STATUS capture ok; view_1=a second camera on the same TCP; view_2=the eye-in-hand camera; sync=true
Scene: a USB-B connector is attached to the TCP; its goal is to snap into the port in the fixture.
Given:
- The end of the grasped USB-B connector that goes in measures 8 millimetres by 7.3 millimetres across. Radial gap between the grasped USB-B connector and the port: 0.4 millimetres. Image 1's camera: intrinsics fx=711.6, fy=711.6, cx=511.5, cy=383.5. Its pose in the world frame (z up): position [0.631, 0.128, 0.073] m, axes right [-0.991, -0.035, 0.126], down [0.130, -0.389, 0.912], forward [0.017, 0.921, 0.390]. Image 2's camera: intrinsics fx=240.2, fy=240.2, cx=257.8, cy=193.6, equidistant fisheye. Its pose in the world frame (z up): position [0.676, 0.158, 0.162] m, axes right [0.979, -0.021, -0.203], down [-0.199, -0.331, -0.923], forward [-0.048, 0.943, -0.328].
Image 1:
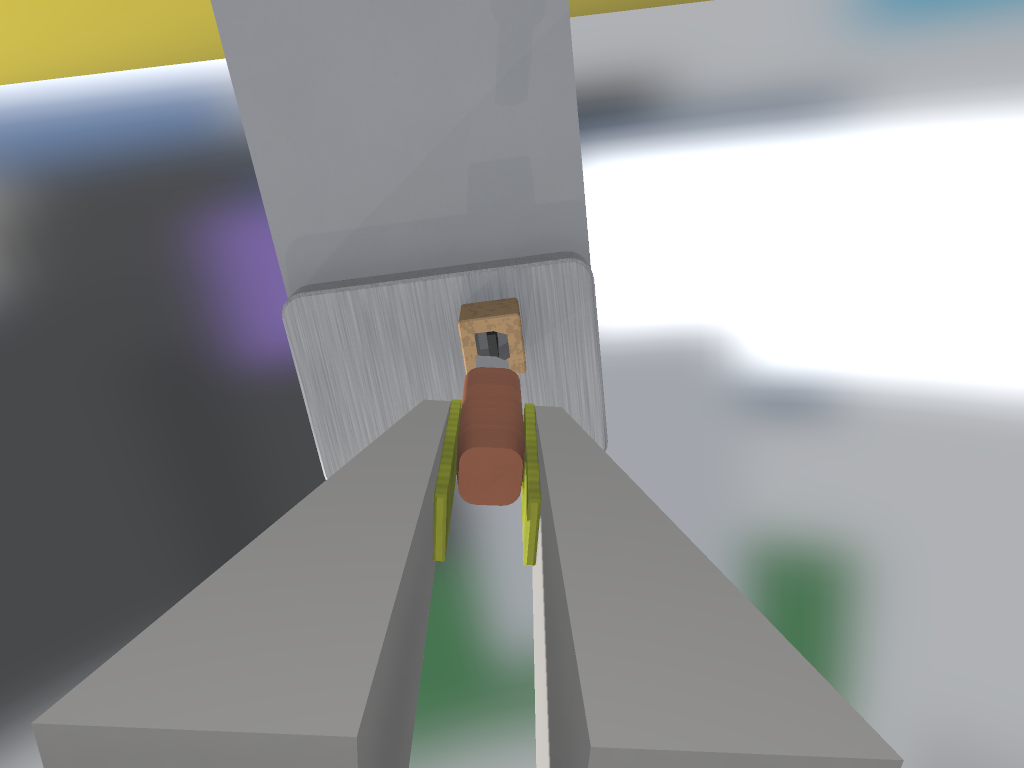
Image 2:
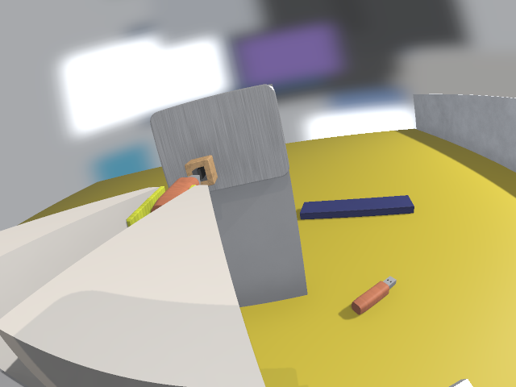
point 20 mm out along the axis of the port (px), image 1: (492, 378)
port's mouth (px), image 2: (199, 174)
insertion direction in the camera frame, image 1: [-0.02, -0.39, 0.92]
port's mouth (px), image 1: (492, 348)
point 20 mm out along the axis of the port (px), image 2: (191, 184)
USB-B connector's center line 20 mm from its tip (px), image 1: (491, 409)
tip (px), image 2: (193, 182)
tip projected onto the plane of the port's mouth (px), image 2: (199, 174)
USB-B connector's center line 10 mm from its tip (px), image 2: (189, 187)
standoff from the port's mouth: 16 mm
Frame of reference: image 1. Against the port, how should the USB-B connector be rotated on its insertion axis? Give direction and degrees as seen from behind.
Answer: Anticlockwise 11°
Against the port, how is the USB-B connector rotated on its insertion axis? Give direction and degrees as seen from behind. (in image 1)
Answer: Clockwise 11°
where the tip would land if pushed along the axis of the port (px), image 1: (492, 348)
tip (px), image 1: (491, 372)
